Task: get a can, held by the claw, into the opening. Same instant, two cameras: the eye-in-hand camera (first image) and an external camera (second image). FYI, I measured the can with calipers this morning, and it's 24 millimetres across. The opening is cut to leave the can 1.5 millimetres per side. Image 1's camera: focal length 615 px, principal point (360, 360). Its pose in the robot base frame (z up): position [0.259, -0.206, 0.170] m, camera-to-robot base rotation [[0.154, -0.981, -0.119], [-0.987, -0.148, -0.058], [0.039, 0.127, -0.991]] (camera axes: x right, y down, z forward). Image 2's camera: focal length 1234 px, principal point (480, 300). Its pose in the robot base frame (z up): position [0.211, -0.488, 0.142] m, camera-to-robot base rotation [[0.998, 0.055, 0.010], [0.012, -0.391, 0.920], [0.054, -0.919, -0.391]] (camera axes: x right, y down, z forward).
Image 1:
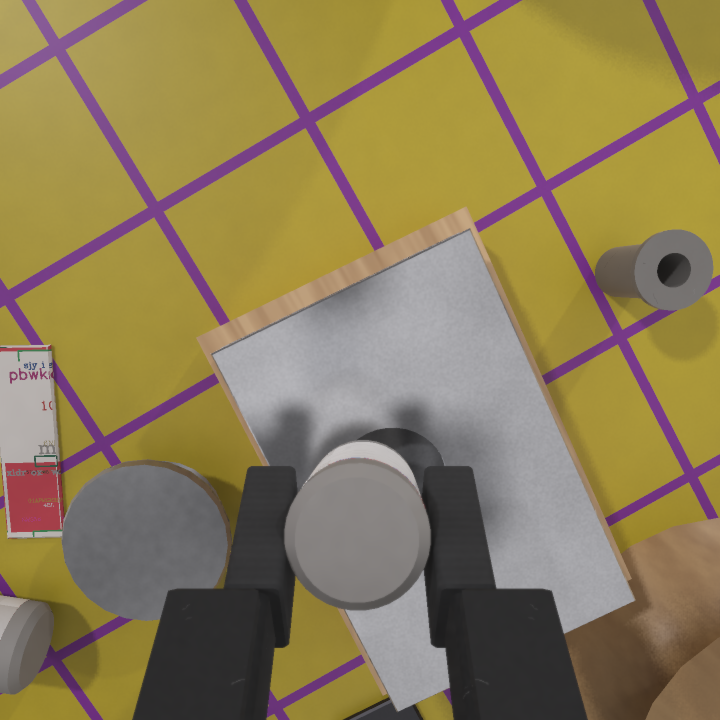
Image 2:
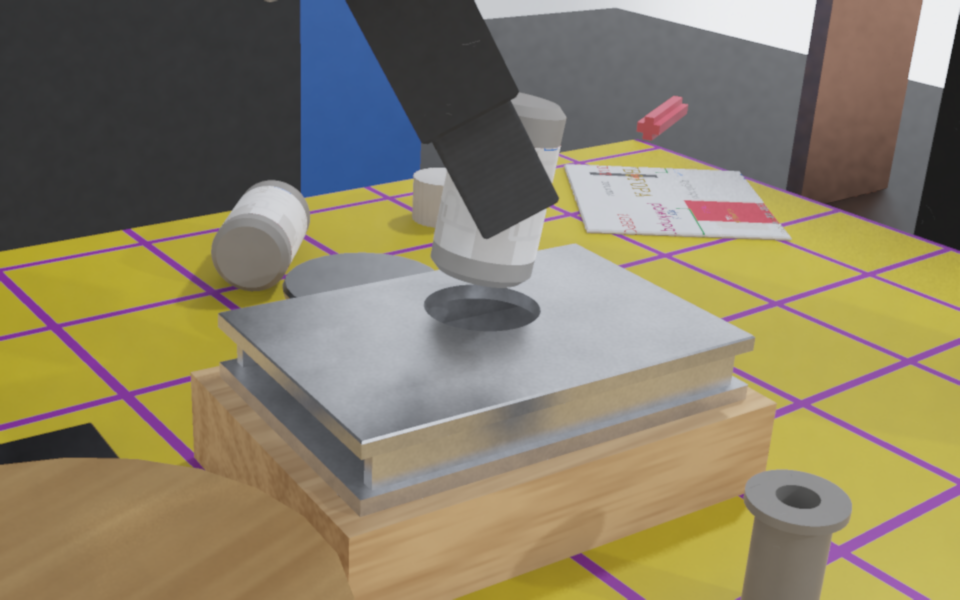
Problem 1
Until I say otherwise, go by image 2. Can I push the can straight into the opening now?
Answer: Not yet. Swing the can's rear end 8° left and 6° toward the camera, pivoting on its leading end. Shift the can 1 mm right and 7 mm toward the camera. Then guide it straight in.

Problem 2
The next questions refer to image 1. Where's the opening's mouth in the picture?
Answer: (391, 483)

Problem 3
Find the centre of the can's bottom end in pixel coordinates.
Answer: (363, 491)

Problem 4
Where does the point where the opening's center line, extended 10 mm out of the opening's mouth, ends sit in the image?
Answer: (395, 498)

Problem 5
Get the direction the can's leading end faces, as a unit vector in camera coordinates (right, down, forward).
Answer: [0.03, 0.03, 1.00]

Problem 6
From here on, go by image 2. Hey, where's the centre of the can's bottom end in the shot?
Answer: (479, 273)

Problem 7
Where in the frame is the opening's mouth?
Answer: (482, 306)

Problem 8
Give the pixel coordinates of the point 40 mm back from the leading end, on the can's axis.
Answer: (514, 105)

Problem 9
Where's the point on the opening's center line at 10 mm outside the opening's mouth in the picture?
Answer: (484, 266)

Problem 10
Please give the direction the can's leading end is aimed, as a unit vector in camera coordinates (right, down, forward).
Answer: [-0.20, 0.93, 0.30]

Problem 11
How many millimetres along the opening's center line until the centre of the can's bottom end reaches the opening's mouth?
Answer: 6 mm

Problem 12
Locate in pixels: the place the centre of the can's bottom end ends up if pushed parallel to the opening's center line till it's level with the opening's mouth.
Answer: (477, 295)

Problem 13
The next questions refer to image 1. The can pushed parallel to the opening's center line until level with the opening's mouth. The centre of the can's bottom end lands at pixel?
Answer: (362, 483)
